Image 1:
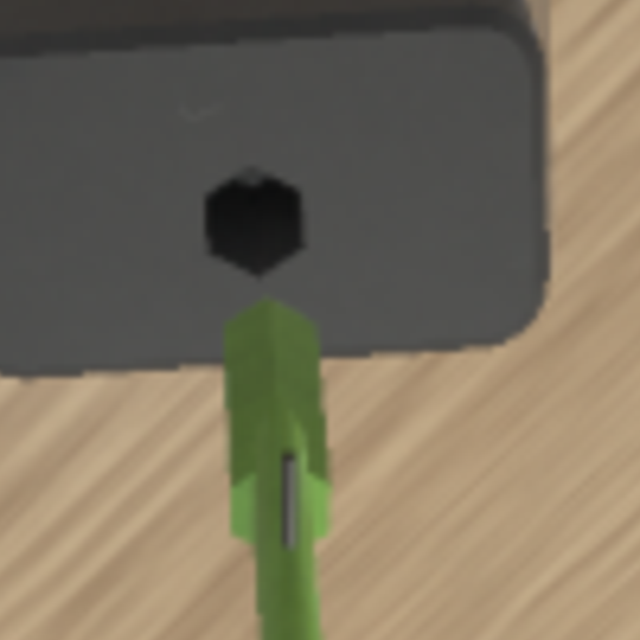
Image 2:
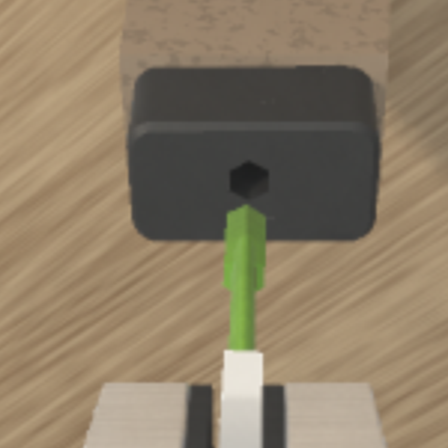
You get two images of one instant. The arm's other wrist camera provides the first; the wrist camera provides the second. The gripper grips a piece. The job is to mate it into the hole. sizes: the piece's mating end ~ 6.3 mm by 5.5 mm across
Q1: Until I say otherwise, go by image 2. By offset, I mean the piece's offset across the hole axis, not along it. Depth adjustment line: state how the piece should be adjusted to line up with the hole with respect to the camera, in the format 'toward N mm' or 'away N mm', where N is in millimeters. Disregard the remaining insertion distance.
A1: away 1.6 mm

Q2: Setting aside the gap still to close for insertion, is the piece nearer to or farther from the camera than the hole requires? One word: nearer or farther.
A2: nearer

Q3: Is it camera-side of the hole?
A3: Yes.

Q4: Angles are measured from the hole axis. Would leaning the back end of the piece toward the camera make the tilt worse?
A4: Yes

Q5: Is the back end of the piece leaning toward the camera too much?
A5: Yes
